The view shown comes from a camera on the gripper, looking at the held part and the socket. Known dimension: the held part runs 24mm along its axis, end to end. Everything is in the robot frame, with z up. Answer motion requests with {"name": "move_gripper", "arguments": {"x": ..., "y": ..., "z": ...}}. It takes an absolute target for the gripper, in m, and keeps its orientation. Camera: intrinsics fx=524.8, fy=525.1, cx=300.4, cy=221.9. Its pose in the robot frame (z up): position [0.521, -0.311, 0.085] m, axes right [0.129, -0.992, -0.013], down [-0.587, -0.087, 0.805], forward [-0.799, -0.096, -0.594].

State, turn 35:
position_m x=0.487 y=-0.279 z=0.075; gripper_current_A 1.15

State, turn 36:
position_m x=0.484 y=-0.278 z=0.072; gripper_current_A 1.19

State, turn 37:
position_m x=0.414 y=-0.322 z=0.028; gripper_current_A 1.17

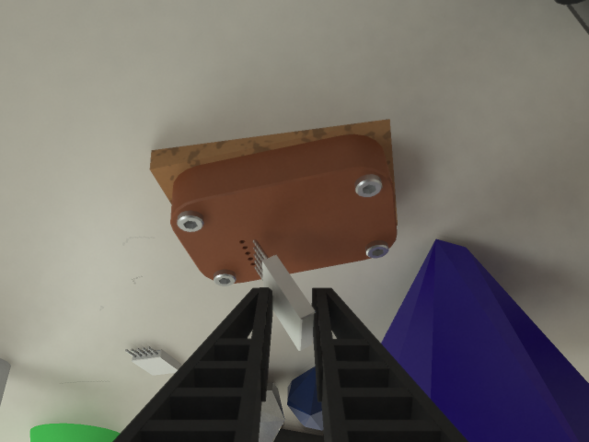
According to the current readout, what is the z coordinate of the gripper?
0.028 m

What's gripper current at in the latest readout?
1.17 A

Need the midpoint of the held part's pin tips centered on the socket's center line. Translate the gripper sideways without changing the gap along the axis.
{"name": "move_gripper", "arguments": {"x": 0.411, "y": -0.321, "z": 0.028}}
